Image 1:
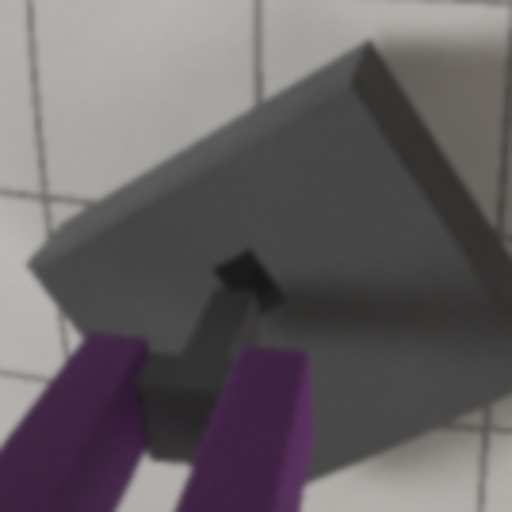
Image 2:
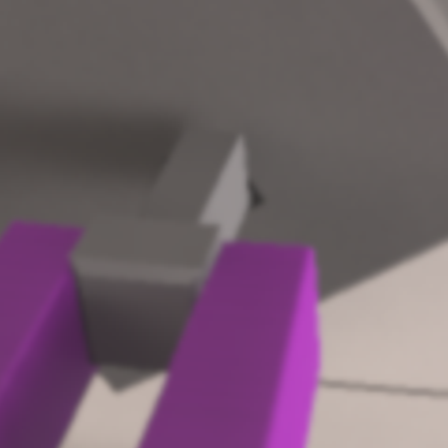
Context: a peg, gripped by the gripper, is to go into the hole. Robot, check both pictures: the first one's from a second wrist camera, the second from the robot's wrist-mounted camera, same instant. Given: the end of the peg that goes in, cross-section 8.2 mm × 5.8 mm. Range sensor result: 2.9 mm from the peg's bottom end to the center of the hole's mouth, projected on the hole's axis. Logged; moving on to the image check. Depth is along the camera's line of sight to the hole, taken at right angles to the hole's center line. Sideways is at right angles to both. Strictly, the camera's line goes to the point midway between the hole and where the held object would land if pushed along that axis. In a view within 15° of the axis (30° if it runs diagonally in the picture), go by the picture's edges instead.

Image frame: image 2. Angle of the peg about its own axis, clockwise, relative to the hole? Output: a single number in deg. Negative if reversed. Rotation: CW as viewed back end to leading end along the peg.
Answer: 32
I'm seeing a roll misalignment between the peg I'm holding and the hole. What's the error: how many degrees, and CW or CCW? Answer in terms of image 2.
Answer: 32° CW
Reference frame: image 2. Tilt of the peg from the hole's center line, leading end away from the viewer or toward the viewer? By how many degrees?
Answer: 0 deg
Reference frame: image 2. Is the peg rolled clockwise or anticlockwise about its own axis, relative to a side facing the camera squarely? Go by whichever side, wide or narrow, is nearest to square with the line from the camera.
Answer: Anticlockwise
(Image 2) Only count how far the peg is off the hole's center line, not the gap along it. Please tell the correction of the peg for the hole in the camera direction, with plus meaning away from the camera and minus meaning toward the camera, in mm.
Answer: +3.6 mm
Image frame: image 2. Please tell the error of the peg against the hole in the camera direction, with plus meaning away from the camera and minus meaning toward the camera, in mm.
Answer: -3.6 mm
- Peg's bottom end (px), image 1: (237,315)
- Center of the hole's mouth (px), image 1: (250,285)
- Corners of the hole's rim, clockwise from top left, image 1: (211,269), (250,248), (289,300), (250,320)
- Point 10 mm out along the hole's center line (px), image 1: (233,322)
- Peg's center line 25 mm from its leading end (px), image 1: (190,422)
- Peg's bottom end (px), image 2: (217,166)
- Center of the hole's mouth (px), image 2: (213,180)
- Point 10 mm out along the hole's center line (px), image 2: (189,231)
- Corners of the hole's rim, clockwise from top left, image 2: (161,159), (213,131), (266,201), (214,227)
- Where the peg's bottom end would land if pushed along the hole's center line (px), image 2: (224,152)
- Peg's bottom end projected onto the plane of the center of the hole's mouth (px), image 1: (242,305)
